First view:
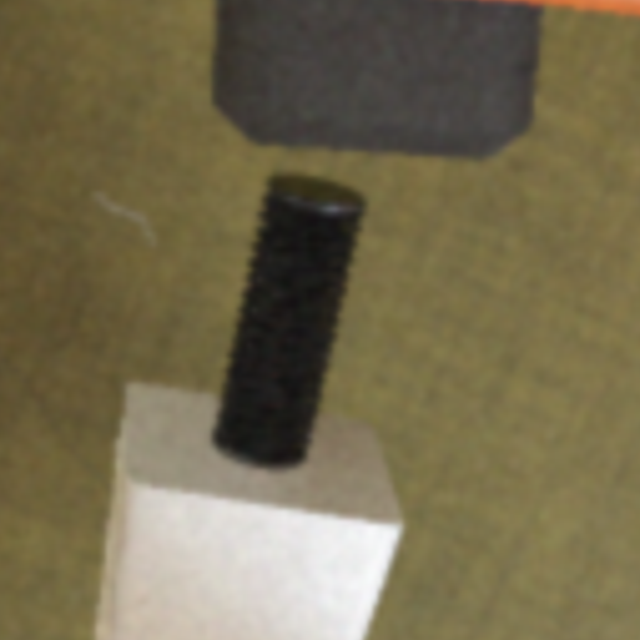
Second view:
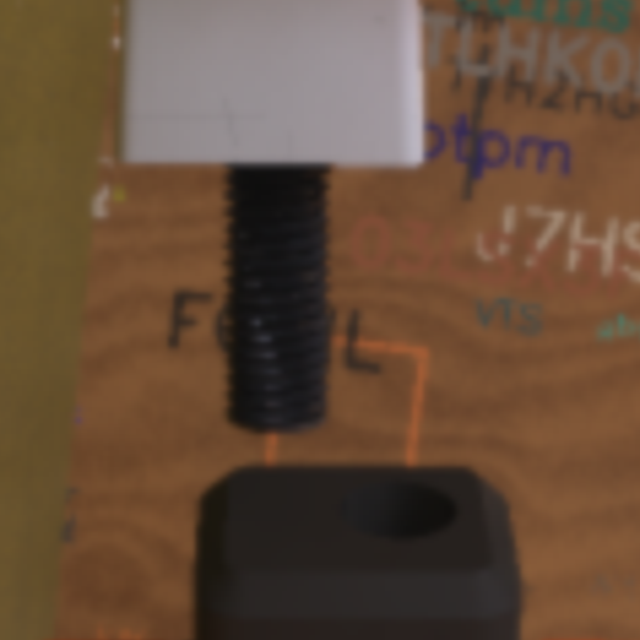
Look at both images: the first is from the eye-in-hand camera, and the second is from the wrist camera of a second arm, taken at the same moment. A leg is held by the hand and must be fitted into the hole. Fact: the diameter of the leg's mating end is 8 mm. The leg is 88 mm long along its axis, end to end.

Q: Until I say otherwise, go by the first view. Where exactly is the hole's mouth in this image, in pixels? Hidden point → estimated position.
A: (351, 129)
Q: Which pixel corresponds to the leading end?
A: (317, 188)
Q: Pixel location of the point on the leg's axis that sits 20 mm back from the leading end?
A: (263, 430)
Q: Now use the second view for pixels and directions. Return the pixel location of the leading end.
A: (277, 419)
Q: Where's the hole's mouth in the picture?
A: (398, 509)
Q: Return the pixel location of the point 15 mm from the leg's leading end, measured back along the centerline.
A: (276, 225)
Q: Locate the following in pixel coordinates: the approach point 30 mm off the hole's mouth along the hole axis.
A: (410, 135)
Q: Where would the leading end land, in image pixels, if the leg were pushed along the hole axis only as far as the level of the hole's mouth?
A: (277, 498)
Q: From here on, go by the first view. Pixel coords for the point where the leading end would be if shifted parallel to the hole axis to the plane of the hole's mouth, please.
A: (322, 100)
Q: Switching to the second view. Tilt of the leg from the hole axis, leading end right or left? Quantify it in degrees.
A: 0°
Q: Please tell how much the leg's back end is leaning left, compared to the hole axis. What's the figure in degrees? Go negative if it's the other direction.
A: 0
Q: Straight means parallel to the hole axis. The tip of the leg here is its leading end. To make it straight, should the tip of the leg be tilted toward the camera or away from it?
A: The tip should be tilted 9° away from the camera.
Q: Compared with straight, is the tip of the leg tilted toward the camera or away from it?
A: The tip is tilted 9° toward the camera.
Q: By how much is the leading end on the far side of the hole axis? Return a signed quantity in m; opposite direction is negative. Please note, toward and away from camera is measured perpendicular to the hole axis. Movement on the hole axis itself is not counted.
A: 0.0014
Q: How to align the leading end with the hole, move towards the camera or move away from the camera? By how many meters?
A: towards, 0.0014 m
